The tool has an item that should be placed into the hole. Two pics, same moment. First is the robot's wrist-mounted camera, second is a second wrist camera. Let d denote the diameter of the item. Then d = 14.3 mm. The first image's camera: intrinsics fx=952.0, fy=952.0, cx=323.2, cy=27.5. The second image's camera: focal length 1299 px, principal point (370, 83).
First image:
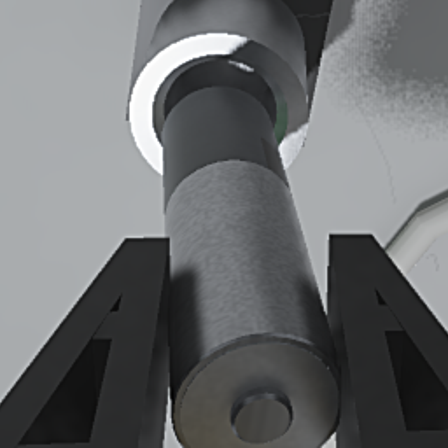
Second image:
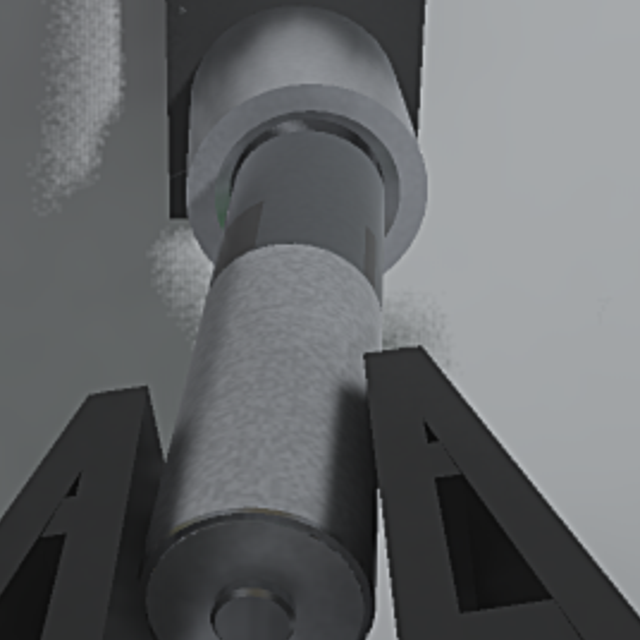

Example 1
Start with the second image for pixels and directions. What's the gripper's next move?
Swing the item's tail end 8 deg to the right, pivoting on its leading end. Move the item 1.4 mm further from the camera. Then slide it straight in.
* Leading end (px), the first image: (217, 136)
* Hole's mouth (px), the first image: (219, 116)
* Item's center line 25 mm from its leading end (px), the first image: (234, 241)
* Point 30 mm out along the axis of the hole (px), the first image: (201, 245)
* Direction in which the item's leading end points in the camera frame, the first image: [-0.17, -0.34, 0.93]
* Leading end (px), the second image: (309, 197)
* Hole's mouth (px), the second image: (308, 196)
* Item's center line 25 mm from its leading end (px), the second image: (288, 355)
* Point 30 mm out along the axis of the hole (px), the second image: (333, 377)
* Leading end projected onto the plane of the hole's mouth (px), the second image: (307, 183)
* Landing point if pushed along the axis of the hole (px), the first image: (219, 126)
